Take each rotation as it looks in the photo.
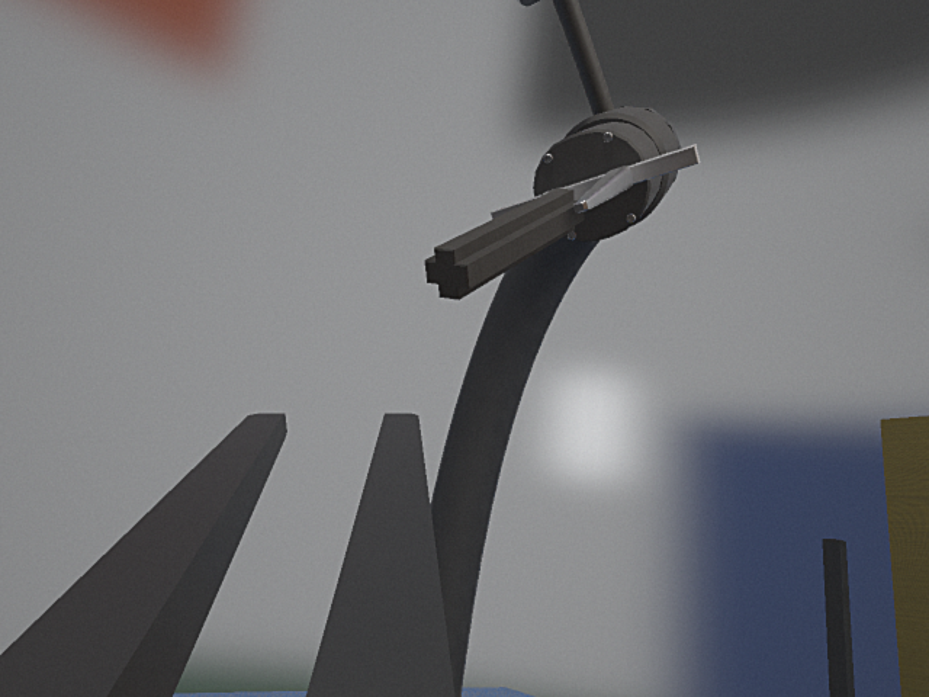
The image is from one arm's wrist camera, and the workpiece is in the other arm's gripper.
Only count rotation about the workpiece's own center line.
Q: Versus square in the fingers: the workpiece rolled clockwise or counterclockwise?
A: clockwise
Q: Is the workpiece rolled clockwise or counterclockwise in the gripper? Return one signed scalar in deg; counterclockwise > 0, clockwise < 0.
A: -17
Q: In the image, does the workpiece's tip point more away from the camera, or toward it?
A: toward
